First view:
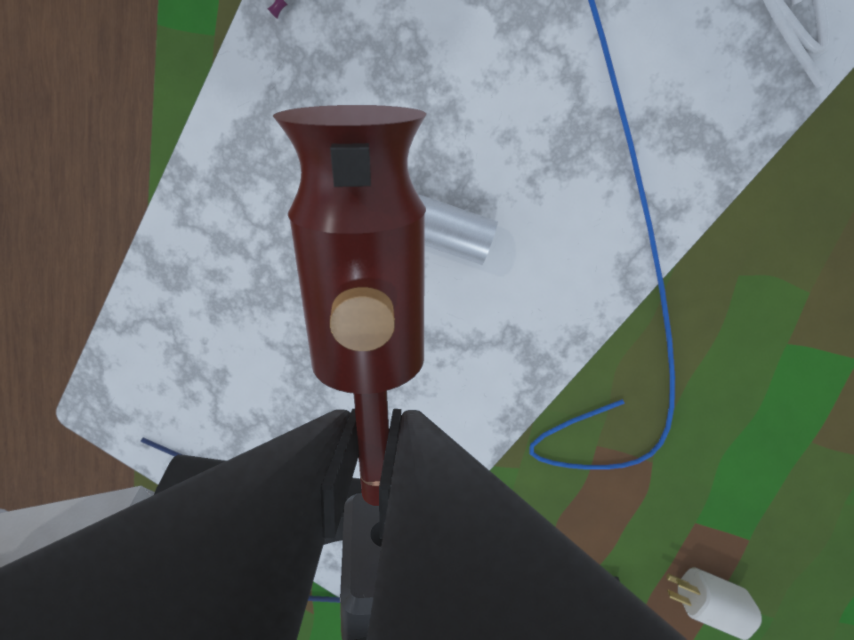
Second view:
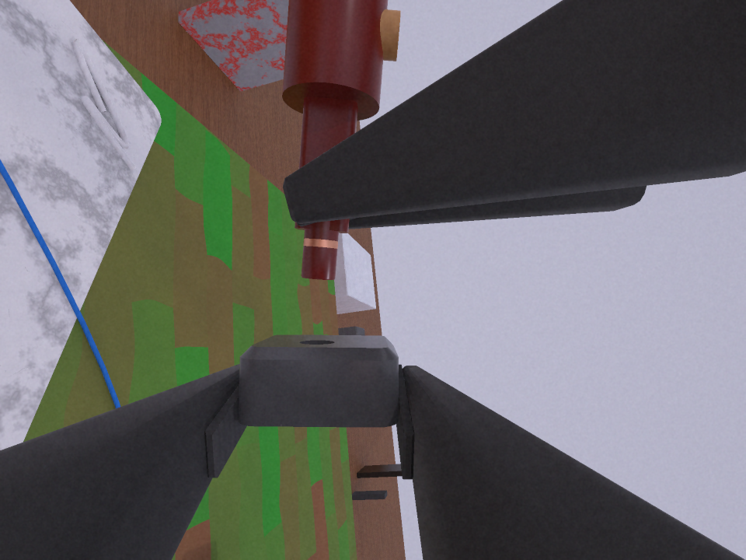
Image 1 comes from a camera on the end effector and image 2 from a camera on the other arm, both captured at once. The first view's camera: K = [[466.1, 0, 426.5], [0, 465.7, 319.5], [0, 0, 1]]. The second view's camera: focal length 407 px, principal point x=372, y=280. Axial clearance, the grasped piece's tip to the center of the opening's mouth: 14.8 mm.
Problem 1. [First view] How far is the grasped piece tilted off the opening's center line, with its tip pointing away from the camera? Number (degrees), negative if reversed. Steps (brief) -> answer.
If it were straight, the grasped piece would be seen about 43° from end-on
It's seen about 39° from end-on
Its tail end leans 43 - 39 = 4° nearer to the camera, so its tip points further from the camera
=> 4
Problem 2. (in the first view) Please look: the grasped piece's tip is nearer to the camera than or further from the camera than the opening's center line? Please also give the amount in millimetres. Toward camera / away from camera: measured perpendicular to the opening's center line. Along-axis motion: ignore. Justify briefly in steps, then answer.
The first view: tip at x=378, y=492, opening at x=386, y=533
The second view: tip at x=318, y=278, opening at x=317, y=342
Let g be the gap along the axis, d the offset away from the first view's camera, and s the offset to the right in the first view
s ≈ -2.4 mm
In the first view it looks 8.9 mm out along the axis: 0.63 g + 0.78 d + 0.01 s = 8.9
In the second view it looks 14.4 mm out along the axis: 0.99 g + 0.02 d + 0.12 s = 14.4
Solving: g = 14.8 mm, d = -0.6 mm
=> 0.6 mm nearer
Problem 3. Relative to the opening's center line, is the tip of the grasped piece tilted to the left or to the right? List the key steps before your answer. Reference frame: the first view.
Tip at x=378, y=492
50 mm back along its center line: x=365, y=311
If it were straight, that would be at x=383, y=302
The difference has a component of 17.1 px to the left
At about 5.36 px/mm, that's 17.1 / 5.36 = 3.2 mm
Its tail end leans asin(3.2 / 50) = 4° that way, so its tip points to the right
=> right
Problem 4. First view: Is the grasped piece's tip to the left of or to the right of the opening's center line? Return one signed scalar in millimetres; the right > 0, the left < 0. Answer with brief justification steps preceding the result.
Tip at x=378, y=492, opening at x=386, y=533
Gap along the axis ≈ 14.8 mm
Pushed straight in, it lands at x=377, y=535
Its miss has a component of 9.3 px to the left
Scale that way ≈ 3.95 px/mm
Offset = 9.3 / 3.95 = 2.4 mm
=> -2.4
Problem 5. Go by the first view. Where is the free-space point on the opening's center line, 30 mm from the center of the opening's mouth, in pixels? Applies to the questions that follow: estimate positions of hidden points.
x=390, y=442
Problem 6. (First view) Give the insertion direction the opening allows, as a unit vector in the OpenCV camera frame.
[-0.07, 0.89, 0.45]
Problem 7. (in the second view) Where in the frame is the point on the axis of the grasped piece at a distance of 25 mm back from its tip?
x=326, y=169
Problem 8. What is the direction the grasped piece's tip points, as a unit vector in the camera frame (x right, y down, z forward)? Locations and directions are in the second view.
[-0.08, 1.00, 0.04]
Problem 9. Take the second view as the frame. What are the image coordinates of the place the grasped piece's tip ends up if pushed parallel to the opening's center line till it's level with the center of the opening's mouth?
x=317, y=343
